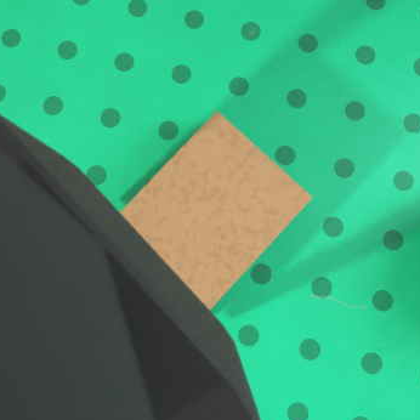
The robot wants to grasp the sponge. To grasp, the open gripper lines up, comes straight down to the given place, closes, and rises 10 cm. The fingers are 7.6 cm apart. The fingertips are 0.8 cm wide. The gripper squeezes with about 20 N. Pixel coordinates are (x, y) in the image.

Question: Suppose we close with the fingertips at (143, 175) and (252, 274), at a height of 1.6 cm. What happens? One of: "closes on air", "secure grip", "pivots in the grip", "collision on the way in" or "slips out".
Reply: secure grip
